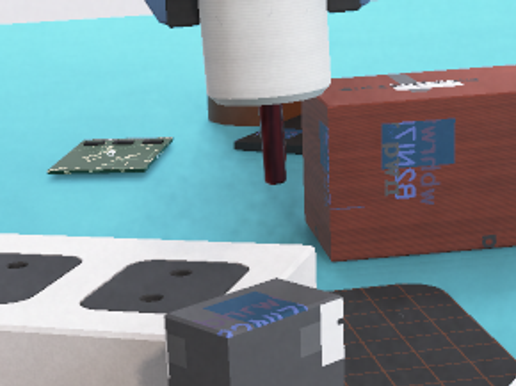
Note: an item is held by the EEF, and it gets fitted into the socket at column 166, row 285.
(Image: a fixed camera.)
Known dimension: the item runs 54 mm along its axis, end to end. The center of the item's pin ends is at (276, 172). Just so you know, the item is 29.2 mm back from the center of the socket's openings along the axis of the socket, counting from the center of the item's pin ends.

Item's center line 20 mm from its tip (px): (268, 73)
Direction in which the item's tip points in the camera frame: [0.09, 0.92, 0.38]
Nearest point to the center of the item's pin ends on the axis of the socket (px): (157, 158)
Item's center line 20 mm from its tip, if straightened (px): (272, 73)
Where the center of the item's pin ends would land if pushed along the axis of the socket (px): (281, 308)
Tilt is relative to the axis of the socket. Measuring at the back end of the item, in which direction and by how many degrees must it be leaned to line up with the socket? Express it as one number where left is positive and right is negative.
-2°
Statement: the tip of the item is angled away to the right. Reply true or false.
true
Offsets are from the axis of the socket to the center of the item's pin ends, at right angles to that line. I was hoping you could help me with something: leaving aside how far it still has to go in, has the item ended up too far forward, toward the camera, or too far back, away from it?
forward
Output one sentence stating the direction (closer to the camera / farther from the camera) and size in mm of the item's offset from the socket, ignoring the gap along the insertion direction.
The item is 21.4 mm closer to the camera.
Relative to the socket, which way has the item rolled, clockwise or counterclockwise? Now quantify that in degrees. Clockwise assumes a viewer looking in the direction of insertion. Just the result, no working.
16 degrees counterclockwise
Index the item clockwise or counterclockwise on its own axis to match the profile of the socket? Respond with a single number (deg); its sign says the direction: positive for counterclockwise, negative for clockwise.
-16
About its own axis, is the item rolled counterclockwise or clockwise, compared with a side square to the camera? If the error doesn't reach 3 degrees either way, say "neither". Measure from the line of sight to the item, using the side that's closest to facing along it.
neither
